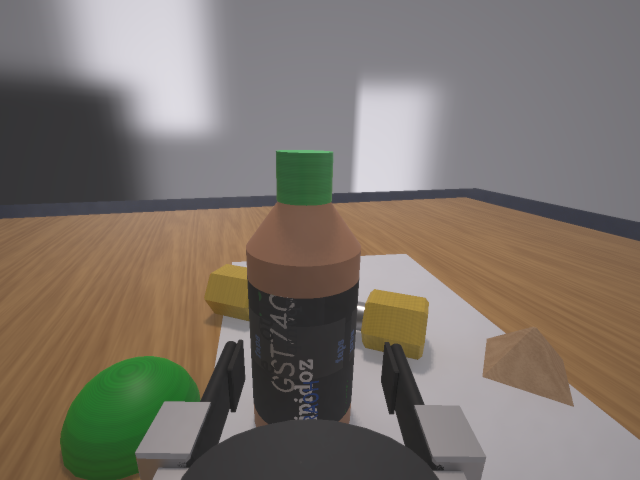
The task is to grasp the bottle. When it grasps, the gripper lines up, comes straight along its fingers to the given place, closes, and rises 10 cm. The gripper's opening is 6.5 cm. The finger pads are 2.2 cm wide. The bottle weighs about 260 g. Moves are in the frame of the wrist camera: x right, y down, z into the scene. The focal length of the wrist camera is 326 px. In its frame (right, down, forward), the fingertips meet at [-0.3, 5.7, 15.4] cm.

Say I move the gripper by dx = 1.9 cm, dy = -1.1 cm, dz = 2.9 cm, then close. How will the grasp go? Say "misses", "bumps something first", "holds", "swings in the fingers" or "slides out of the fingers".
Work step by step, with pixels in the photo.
Open fingertips: [290, 320] and [405, 322]
Their height above the table: 6.8 cm
Way in: a finger hits the bottle at [285, 329].
Answer: bumps something first
